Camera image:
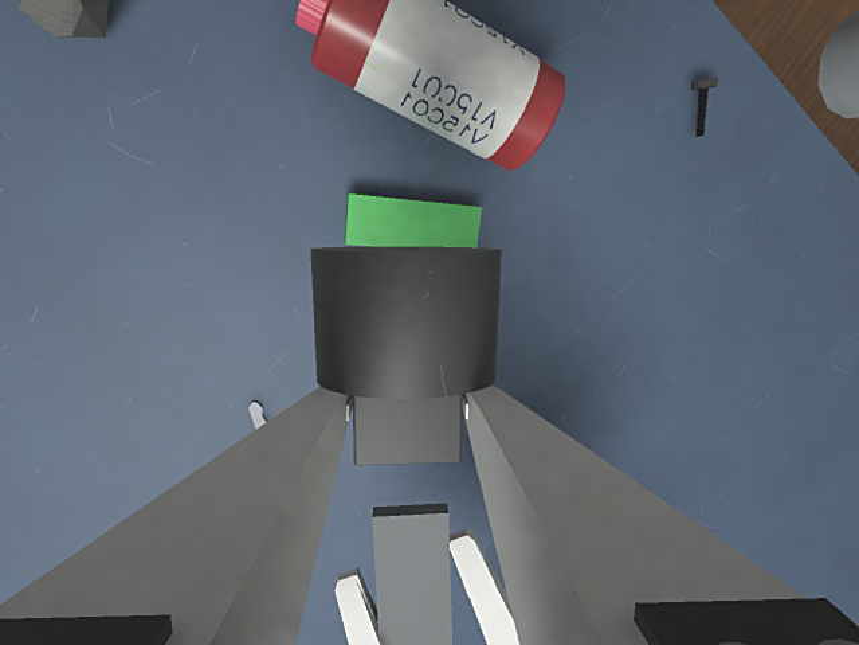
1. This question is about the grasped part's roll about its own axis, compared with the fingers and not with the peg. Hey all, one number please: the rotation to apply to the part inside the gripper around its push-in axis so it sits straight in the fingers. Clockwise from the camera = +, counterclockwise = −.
2°
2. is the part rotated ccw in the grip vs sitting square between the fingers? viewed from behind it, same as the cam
yes
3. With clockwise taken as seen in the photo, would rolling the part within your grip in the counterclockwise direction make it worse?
Yes
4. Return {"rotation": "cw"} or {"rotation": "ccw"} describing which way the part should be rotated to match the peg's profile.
{"rotation": "cw"}
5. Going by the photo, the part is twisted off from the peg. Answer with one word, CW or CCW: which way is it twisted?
CCW
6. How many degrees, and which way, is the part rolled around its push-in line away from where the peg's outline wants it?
2° counterclockwise.
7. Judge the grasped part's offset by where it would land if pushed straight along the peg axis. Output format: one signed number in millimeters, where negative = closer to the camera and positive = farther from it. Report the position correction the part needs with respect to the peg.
2.6
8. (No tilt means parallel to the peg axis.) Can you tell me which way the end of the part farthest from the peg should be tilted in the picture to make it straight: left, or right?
Left
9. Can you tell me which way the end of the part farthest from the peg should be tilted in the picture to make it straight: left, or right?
Left
